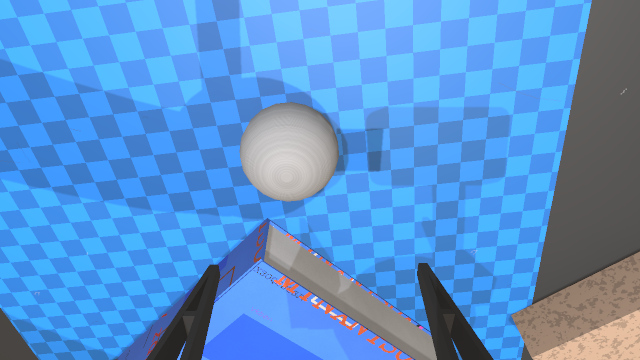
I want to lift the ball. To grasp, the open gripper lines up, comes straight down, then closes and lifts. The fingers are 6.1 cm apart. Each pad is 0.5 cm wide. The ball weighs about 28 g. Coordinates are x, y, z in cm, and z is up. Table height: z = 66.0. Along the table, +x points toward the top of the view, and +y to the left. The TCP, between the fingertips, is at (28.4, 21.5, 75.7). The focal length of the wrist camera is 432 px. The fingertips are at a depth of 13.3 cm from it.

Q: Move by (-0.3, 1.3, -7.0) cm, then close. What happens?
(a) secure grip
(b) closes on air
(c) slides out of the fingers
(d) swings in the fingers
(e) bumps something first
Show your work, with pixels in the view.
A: Open fingertips: (221, 166) and (357, 165)
Their height above the table: 2.7 cm
Way in: clear.
The fingers overlap it by 1.7 cm from their tips.
Width at the pads: 4.2 cm
Once gripped, the pads press on it about 15° from head-on.
Weight: about 28 g
Center of mass: (289, 151), 0.4 cm horizontally from the middle of where it's gripped
The pads can hold that.
Answer: a

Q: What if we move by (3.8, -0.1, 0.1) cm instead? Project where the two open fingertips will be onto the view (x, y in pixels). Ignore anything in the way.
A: (204, 164) and (440, 162)

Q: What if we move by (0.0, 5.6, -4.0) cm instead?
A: (94, 197) and (252, 196)

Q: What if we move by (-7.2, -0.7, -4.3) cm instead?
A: (269, 316) and (396, 315)

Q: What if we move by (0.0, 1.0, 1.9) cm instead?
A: (170, 318) and (395, 316)
